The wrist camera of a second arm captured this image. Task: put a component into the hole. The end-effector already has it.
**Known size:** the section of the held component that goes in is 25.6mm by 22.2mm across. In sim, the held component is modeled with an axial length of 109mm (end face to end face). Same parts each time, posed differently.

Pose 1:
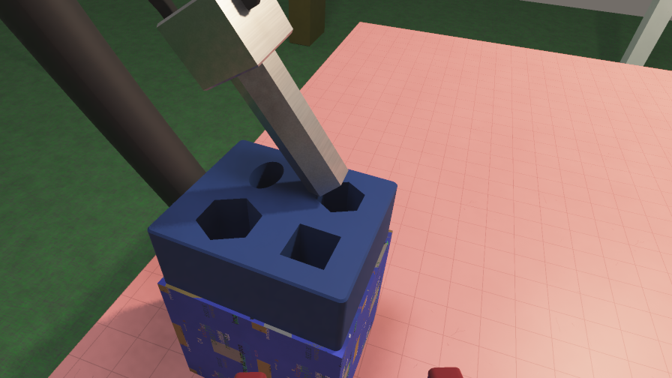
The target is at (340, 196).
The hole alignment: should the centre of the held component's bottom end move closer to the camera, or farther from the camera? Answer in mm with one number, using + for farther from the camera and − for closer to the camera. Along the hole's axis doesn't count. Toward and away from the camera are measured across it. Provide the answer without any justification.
-4.8

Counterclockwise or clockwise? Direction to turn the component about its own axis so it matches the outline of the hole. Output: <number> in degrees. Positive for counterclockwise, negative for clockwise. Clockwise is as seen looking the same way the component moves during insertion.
0

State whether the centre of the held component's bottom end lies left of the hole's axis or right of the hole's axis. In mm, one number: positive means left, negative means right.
7.2

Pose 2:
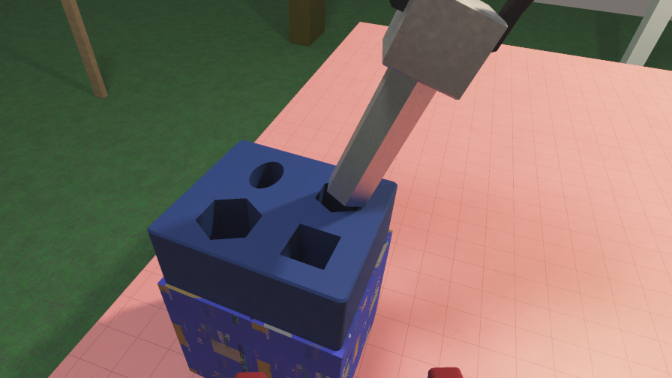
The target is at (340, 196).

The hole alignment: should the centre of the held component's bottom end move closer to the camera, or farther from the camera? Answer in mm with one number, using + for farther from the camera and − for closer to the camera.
1.2

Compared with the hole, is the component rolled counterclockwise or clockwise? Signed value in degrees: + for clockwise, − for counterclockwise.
-14

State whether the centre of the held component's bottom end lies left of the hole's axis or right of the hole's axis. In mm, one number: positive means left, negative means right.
-3.3

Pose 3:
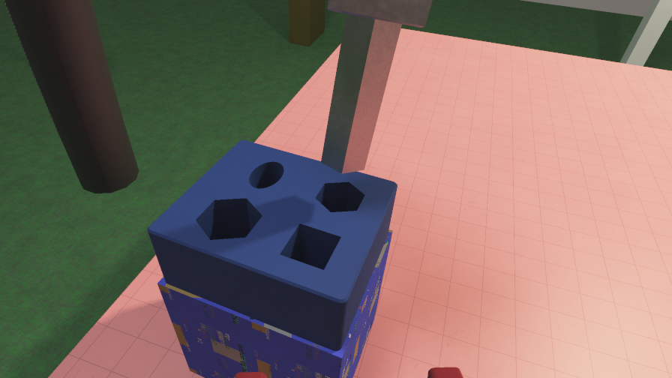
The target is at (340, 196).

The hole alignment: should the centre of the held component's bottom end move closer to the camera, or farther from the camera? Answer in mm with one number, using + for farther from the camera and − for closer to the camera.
0.7

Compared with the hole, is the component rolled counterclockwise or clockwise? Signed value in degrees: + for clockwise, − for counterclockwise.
-17

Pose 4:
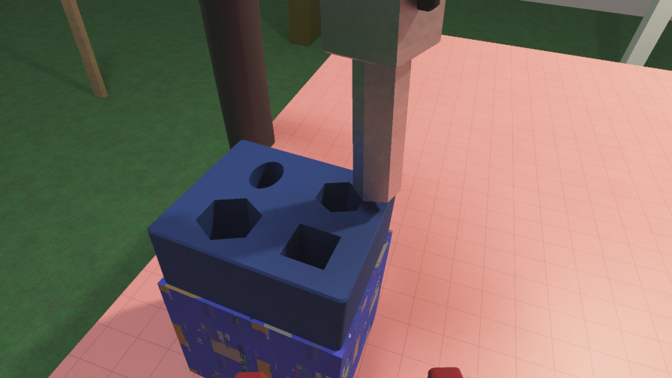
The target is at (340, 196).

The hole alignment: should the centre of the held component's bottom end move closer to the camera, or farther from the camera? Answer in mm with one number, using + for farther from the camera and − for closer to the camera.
0.8

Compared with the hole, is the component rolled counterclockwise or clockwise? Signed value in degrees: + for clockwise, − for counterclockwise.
17

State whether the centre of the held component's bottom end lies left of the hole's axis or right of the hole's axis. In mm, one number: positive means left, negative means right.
-19.3

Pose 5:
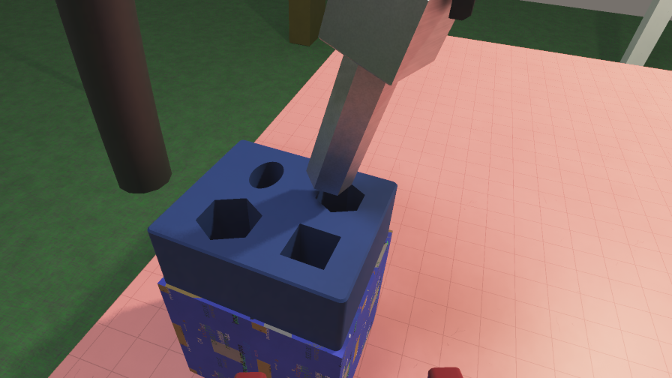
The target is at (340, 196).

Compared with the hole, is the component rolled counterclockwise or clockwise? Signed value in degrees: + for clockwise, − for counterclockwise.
16

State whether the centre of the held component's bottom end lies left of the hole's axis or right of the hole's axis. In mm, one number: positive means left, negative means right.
6.9

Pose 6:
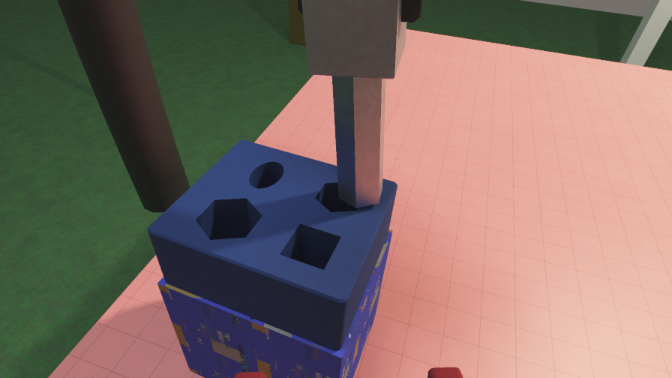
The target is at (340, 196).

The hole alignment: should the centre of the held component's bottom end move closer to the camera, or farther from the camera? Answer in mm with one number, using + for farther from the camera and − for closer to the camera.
-2.0

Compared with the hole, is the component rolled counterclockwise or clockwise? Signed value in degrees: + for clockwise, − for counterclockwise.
-7

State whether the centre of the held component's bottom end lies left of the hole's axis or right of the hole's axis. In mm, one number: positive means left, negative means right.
-11.2

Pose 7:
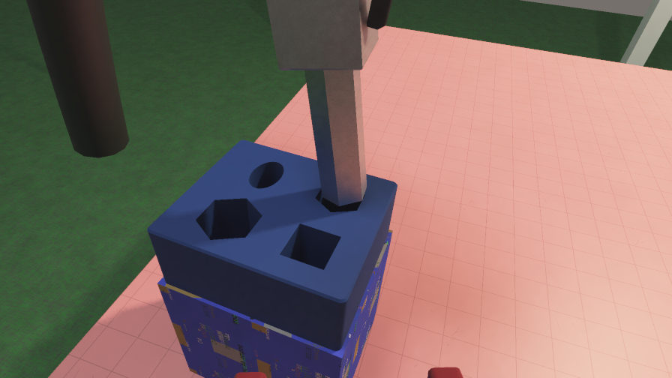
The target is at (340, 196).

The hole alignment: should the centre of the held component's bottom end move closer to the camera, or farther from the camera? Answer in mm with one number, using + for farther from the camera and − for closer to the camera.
0.0

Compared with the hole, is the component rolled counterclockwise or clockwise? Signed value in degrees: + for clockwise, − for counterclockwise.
-7

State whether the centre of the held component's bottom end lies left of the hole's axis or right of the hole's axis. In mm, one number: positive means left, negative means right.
-2.3

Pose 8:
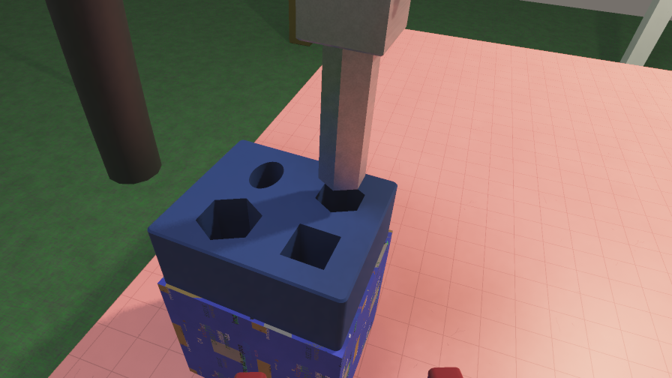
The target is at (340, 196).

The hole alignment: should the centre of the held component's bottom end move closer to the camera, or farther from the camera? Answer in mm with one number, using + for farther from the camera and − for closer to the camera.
0.0

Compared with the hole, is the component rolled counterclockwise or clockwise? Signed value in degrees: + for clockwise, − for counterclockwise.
0

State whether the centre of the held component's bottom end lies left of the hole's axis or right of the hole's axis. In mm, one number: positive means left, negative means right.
0.0
